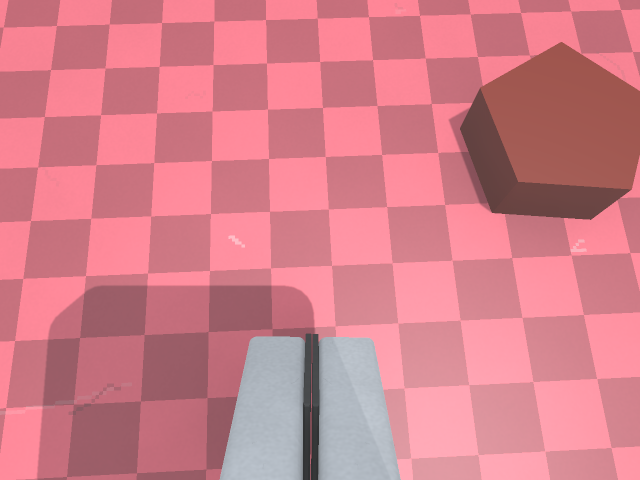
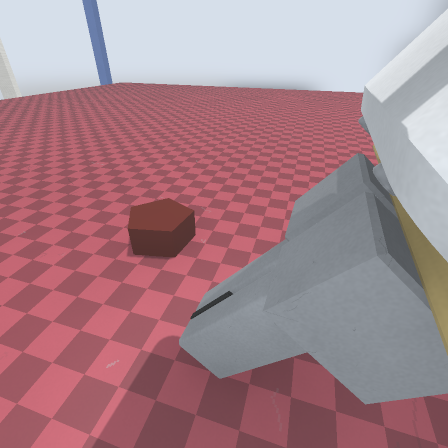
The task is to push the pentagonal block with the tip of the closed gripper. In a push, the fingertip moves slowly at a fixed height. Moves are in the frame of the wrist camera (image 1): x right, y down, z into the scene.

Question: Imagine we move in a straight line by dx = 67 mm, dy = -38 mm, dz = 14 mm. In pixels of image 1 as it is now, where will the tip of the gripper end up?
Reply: (601, 197)

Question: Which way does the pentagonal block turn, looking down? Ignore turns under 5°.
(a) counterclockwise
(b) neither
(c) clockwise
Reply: a
